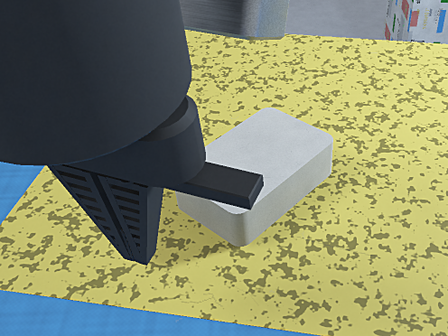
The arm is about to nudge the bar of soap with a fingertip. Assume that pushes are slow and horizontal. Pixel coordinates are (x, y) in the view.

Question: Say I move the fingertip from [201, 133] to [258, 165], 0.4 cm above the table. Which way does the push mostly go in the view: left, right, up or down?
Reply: right

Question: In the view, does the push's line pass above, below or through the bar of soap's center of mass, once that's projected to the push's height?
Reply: Above it

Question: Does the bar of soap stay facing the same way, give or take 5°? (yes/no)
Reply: no
